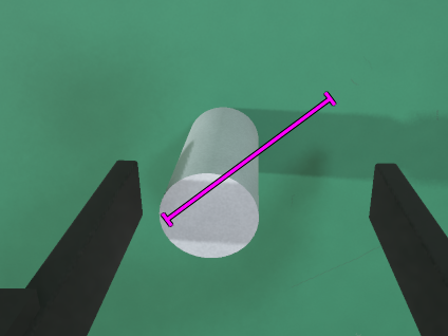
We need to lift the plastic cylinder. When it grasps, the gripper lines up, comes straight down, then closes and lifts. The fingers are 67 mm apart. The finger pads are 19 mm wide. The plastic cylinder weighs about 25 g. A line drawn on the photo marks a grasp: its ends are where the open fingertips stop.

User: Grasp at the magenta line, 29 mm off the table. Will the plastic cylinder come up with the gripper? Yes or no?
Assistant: Yes
